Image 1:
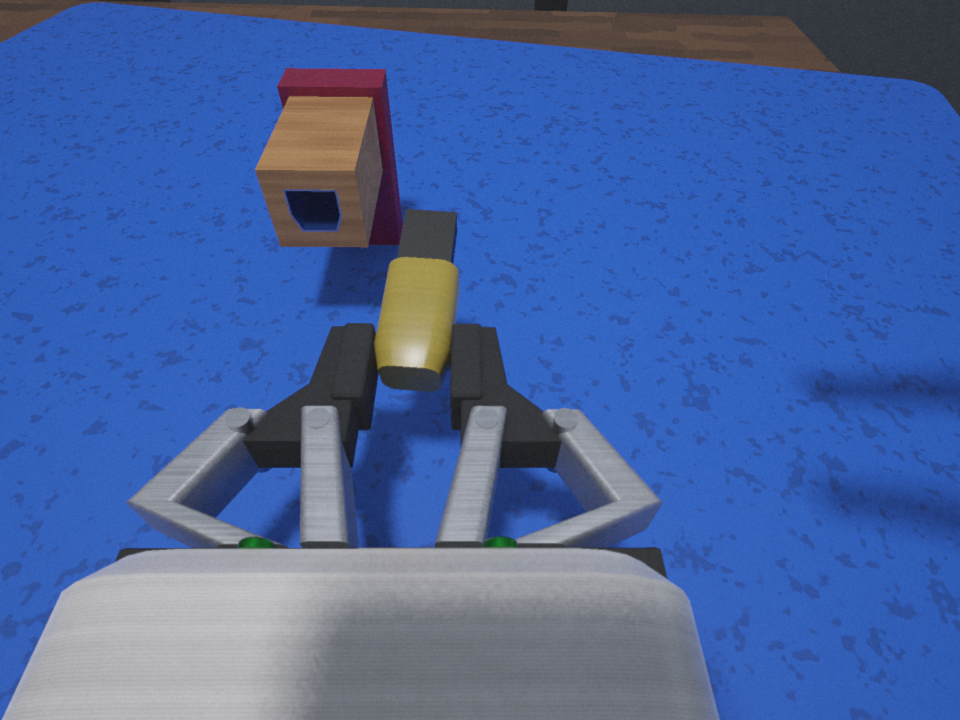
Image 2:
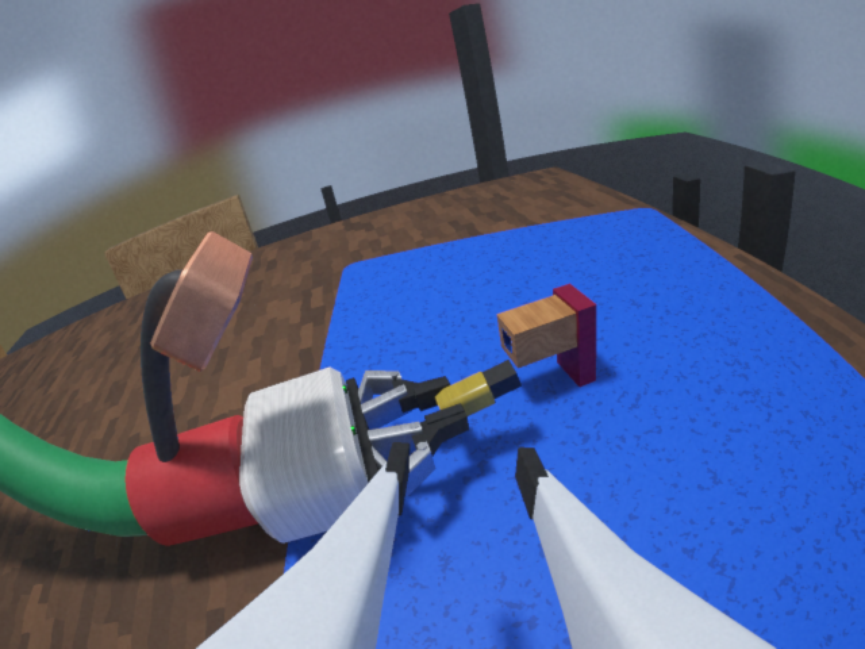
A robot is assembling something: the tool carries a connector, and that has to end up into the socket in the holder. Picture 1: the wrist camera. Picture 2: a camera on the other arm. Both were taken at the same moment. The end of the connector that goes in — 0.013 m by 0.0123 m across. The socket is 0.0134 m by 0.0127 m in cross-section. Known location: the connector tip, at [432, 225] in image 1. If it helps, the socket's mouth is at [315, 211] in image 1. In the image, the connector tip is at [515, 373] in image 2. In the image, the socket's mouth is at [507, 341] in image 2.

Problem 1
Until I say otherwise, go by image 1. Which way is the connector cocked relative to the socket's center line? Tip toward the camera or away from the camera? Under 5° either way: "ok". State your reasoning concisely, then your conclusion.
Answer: If it were straight, the connector would be seen about 37° from end-on
It's seen about 49° from end-on
Its tail end leans 49 - 37 = 12° away from the camera, so its tip points toward the camera
Answer: Toward

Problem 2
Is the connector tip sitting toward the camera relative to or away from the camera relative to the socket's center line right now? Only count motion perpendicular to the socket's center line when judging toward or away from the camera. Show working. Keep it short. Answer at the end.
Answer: Image 1: tip at [432, 225], socket at [315, 211]
Image 2: tip at [515, 373], socket at [507, 341]
Let g be the gap along the axis, d the offset away from image 1's camera, and s the offset to the right in image 1
s ≈ 31.3 mm
In image 1 it looks -7.1 mm out along the axis: 0.62 g + 0.78 d - 0.12 s = -7.1
In image 2 it looks 1.3 mm out along the axis: 0.96 g + 0.22 d - 0.16 s = 1.3
Solving: g = 9.2 mm, d = -11.6 mm
Answer: Toward

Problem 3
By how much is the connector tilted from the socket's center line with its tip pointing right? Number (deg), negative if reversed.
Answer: 1

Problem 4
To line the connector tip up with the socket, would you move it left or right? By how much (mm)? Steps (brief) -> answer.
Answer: Tip at [432, 225], socket at [315, 211]
Gap along the axis ≈ 9.3 mm
Pushed straight in, it lands at [434, 205]
Its miss has a component of 116.3 px right
Scale that way ≈ 3.71 px/mm
Offset = 116.3 / 3.71 = 31.3 mm
Answer: Left, 31.3 mm
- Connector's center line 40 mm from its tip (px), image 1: [413, 359]
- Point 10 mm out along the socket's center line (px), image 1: [308, 233]
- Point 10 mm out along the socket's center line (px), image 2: [492, 346]
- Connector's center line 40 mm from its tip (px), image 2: [449, 405]
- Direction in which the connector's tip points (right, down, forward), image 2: [0.90, -0.43, -0.03]
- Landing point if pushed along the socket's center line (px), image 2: [531, 368]
